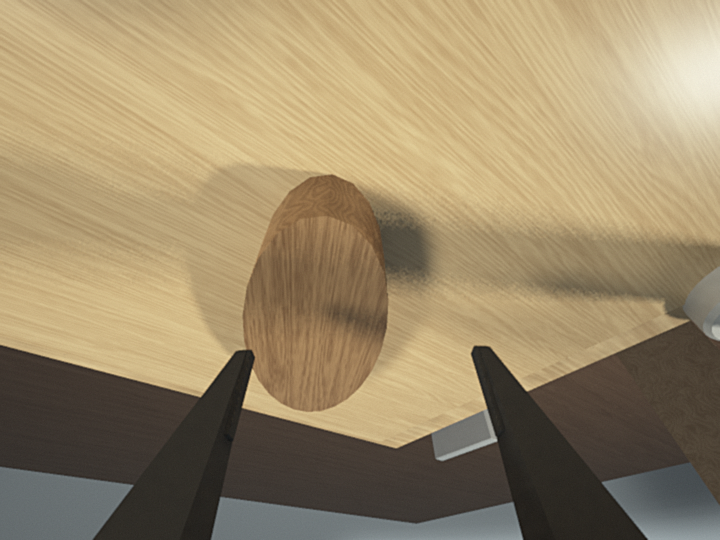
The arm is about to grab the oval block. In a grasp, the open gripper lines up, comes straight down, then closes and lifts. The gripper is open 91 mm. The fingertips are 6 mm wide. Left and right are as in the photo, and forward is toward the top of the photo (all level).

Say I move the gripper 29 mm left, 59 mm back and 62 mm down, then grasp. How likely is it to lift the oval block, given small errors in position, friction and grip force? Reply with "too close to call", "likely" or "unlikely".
likely

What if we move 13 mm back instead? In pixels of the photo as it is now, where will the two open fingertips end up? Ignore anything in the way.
(260, 368) and (464, 364)

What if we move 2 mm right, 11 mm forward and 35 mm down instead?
(270, 275) and (462, 271)

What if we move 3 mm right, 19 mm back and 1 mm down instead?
(269, 373) and (466, 370)

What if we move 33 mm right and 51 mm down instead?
(338, 268) and (508, 265)

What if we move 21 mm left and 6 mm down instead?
(209, 341) and (420, 338)

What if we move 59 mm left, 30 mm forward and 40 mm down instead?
(127, 238) and (331, 234)

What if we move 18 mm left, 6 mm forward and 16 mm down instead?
(219, 314) and (425, 310)

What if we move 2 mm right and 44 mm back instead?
(278, 400) and (455, 397)
